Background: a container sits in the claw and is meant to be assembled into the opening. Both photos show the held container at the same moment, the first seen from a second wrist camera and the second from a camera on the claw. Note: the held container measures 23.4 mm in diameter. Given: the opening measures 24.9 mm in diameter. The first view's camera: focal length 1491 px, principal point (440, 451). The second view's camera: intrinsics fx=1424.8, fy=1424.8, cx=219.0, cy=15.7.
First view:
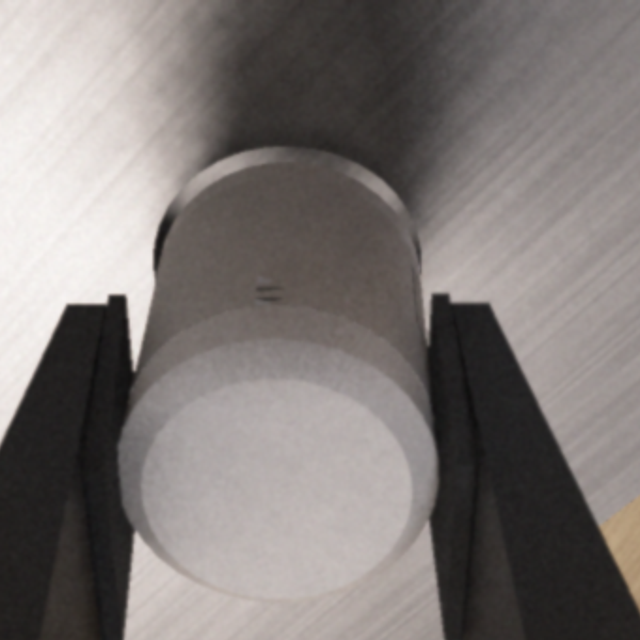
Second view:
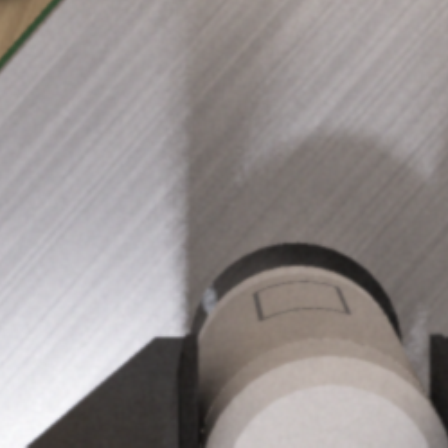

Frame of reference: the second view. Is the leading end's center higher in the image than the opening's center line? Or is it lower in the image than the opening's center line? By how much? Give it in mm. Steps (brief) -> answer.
Leading end at (294, 361), opening at (295, 349)
Gap along the axis ≈ 2.3 mm
Pushed straight in, it lands at (293, 356)
Its miss has a component of 7.3 px toward the bottom of the picture
Scale that way ≈ 8.61 px/mm
Offset = 7.3 / 8.61 = 0.8 mm
Final answer: lower, 0.8 mm
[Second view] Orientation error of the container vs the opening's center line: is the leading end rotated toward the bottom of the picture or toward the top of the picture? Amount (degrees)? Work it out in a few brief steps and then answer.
Leading end at (294, 361)
20 mm back along its center line: (312, 427)
If it were straight, that would be at (304, 408)
The difference has a component of 18.8 px toward the bottom of the picture
At about 9.95 px/mm, that's 18.8 / 9.95 = 1.9 mm
Its back end leans asin(1.9 / 20) = 5° that way, so its leading end points toward the top of the picture
Final answer: up, 5°
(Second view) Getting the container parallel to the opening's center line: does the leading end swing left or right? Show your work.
Leading end at (294, 361)
20 mm back along its center line: (312, 427)
If it were straight, that would be at (304, 408)
The difference has a component of 8.1 px right
At about 9.94 px/mm, that's 8.1 / 9.94 = 0.8 mm
Its back end leans asin(0.8 / 20) = 2° that way, so its leading end points left
Final answer: right
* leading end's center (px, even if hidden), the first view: (291, 273)
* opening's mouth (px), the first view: (288, 267)
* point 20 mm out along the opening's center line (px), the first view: (291, 397)
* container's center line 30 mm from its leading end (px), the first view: (280, 456)
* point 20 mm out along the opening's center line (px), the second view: (306, 394)
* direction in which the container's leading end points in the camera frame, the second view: [-0.04, -0.09, 1.00]
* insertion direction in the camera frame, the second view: [0.00, 0.00, 1.00]
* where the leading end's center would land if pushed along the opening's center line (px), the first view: (291, 259)
